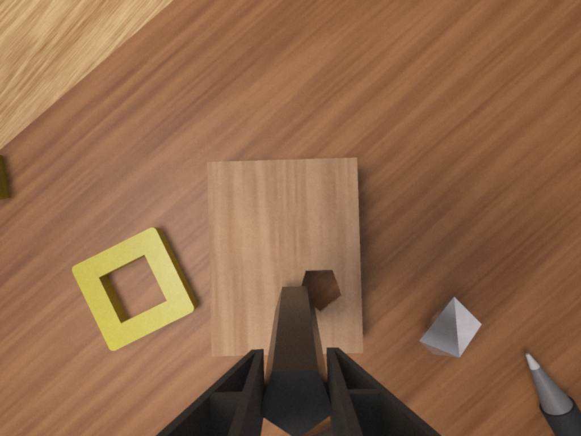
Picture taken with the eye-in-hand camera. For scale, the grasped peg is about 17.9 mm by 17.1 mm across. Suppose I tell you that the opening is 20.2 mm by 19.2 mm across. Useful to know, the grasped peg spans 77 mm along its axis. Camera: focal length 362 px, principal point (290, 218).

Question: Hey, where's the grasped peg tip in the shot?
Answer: (294, 303)

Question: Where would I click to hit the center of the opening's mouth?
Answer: (319, 289)

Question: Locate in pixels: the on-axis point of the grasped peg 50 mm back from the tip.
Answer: (295, 352)

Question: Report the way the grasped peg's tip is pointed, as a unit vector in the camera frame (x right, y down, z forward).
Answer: [0.01, -0.07, 1.00]

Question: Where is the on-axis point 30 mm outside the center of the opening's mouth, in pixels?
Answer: (325, 302)

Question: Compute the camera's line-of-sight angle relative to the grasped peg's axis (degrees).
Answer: 17.4°

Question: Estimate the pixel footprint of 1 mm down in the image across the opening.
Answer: 2.2

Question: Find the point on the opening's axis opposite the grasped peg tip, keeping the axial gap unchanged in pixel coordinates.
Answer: (320, 291)

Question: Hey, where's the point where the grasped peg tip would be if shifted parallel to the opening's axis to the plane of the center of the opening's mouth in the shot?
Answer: (294, 300)

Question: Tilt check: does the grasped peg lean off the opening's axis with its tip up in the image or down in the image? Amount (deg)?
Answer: up, 5.4°

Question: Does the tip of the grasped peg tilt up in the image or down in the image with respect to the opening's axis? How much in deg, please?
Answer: up, 5.4°

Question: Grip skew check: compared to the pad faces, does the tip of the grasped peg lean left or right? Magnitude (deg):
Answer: left, 0.1°

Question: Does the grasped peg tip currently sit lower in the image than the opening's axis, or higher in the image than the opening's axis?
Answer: lower
